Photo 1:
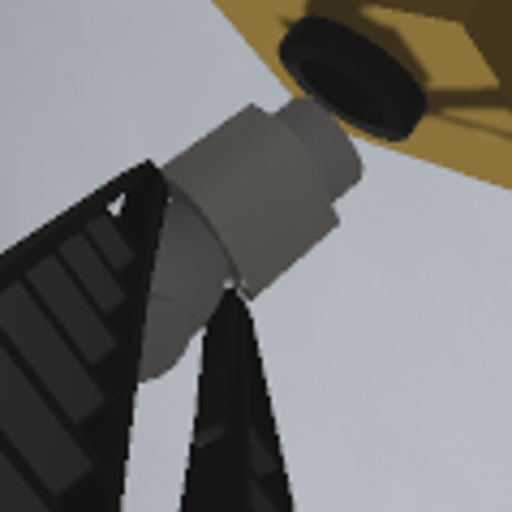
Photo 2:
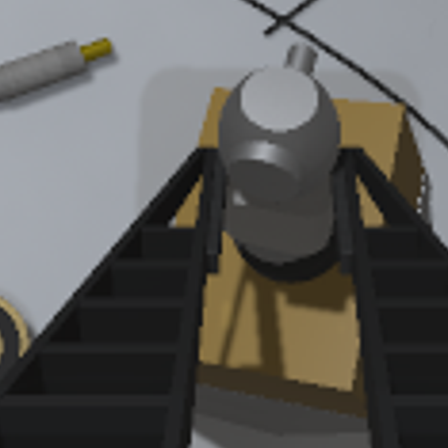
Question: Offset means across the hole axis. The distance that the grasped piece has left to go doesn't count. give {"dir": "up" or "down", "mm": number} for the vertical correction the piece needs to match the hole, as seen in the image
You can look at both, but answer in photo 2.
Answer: {"dir": "up", "mm": 4.8}
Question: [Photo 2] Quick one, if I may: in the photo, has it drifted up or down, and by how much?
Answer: Down, 4.8 mm
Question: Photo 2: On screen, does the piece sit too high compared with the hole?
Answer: No
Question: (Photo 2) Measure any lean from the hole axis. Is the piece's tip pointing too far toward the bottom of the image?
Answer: Yes
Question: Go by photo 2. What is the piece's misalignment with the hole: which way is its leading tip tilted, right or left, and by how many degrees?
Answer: Left, 15 degrees
